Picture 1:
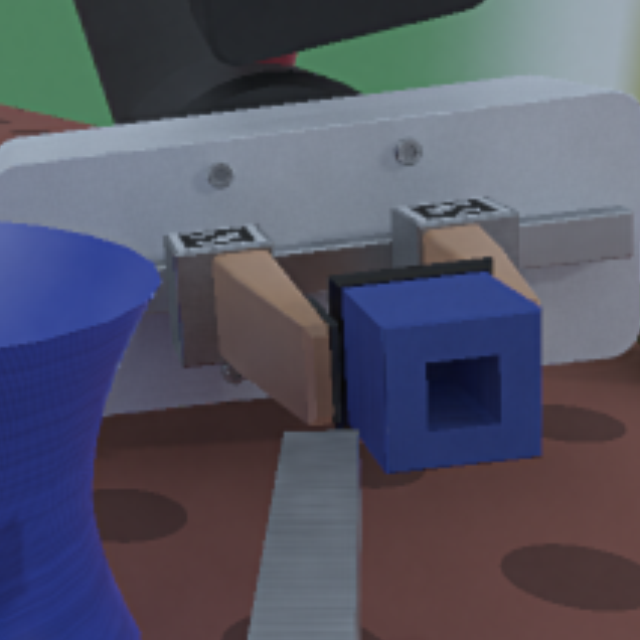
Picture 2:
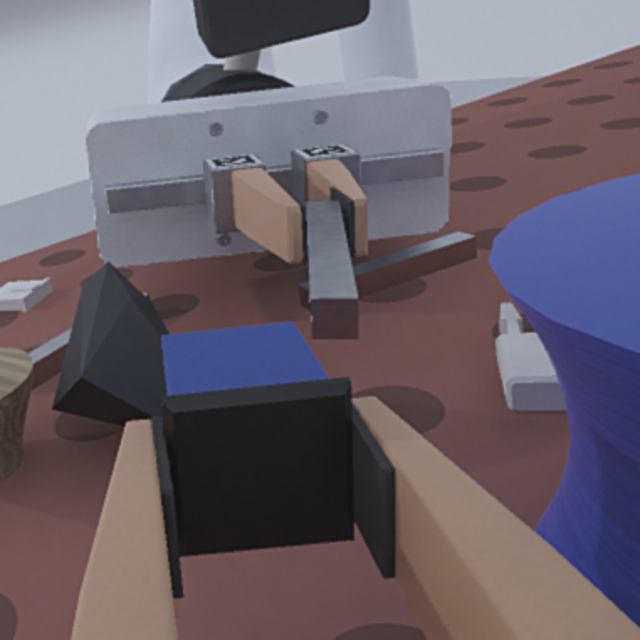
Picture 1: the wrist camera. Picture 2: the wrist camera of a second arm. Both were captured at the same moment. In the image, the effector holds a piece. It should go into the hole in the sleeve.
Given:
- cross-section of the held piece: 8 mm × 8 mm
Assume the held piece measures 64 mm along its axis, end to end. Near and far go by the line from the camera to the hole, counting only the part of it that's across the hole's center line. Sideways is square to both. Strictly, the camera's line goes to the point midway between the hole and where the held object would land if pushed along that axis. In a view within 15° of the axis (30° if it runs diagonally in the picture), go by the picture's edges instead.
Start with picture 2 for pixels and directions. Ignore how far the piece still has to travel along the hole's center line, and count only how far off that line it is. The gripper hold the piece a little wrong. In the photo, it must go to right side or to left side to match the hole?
Left side

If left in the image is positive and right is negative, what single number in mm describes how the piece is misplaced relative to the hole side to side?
-20.2 mm

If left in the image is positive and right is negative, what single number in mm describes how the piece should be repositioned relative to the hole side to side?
+20.2 mm

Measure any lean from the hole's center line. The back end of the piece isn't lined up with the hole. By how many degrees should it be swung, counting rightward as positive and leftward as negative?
-13°

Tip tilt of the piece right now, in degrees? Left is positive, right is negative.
+13°
